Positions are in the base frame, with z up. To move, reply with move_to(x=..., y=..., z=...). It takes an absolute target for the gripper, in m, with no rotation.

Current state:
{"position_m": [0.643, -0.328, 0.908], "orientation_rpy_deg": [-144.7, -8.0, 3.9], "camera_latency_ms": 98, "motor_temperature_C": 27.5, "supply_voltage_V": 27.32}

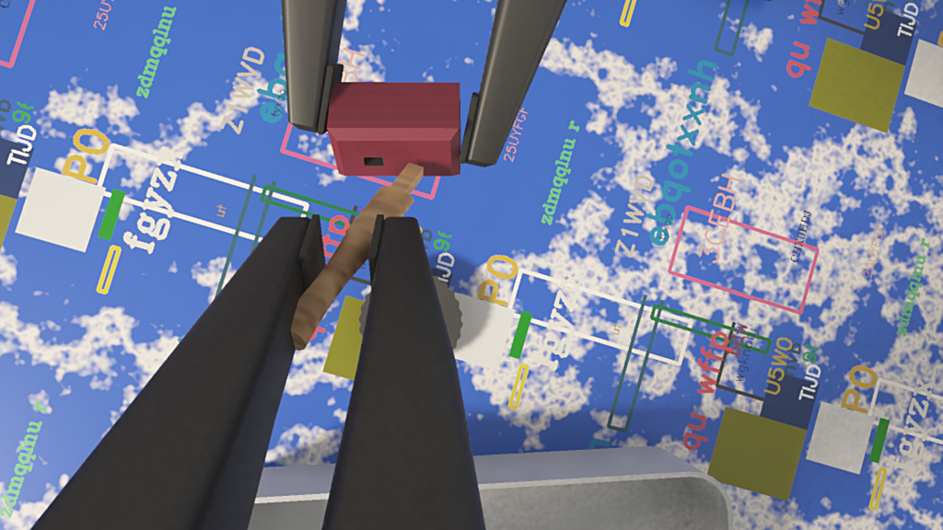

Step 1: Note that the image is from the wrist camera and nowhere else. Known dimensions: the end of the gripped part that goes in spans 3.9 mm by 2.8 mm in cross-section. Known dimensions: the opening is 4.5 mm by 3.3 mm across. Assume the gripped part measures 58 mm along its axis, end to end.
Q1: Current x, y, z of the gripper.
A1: [0.643, -0.328, 0.908]
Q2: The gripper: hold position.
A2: move_to(x=0.643, y=-0.328, z=0.908)
